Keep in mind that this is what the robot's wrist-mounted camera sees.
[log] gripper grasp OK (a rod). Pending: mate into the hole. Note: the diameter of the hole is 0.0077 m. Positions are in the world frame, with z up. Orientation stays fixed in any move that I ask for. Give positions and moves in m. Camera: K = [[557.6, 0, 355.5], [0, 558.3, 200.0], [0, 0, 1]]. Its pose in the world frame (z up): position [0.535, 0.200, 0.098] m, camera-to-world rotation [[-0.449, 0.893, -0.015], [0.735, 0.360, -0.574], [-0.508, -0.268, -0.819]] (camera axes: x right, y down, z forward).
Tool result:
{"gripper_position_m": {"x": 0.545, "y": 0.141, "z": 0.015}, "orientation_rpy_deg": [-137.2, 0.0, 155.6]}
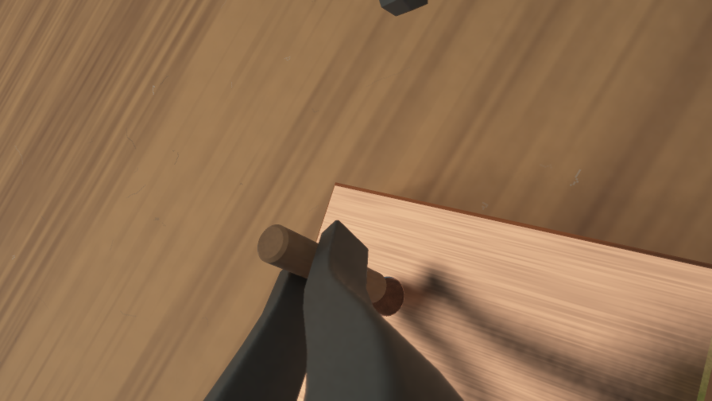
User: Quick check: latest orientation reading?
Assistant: [-137.2, 0.0, 155.6]
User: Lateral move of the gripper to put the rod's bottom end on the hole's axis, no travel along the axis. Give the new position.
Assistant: {"x": 0.546, "y": 0.143, "z": 0.015}
